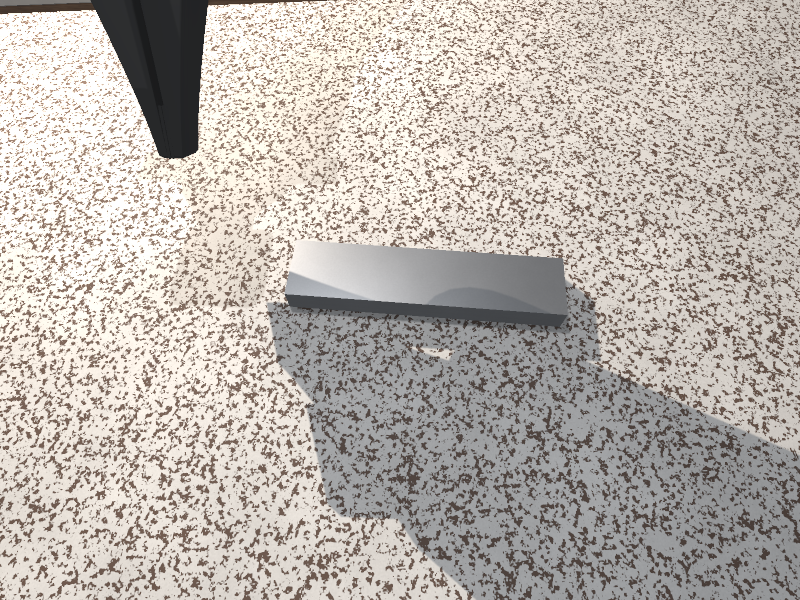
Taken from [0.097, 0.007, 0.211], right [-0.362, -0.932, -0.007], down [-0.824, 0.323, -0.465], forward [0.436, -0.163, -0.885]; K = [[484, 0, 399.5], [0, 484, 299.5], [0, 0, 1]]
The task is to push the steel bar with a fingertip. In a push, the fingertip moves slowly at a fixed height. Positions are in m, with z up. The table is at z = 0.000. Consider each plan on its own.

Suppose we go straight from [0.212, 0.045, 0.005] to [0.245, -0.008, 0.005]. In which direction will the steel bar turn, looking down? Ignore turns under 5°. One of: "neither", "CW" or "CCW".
CW

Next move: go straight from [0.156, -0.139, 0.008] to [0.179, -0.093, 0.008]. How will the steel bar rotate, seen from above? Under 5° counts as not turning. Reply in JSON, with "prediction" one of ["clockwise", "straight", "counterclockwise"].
{"prediction": "straight"}

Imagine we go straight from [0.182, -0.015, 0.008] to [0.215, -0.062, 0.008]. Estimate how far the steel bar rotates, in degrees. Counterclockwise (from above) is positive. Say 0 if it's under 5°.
-22

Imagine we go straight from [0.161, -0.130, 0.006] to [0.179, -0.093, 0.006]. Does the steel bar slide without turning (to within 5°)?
Yes.
